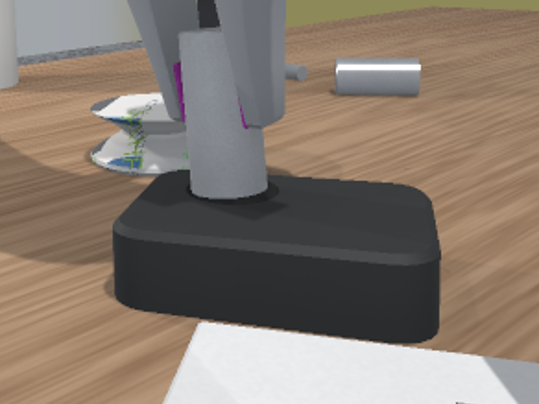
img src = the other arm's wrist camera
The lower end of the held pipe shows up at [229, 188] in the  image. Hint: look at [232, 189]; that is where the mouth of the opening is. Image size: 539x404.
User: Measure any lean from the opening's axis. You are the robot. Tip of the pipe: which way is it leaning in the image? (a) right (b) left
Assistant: a

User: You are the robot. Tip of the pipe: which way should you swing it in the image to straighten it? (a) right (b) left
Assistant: b

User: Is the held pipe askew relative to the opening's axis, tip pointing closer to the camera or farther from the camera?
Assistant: closer

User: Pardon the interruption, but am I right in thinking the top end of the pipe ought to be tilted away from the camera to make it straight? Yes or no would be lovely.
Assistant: No

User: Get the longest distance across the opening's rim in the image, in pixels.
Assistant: 93

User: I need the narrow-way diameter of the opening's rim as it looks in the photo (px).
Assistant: 29

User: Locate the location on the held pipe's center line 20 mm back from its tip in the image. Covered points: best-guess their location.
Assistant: [223, 123]

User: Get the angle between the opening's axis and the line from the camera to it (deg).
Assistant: 72

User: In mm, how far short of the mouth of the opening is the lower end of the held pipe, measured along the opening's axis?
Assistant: 1.1 mm

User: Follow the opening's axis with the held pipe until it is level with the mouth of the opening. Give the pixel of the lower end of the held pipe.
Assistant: [229, 191]
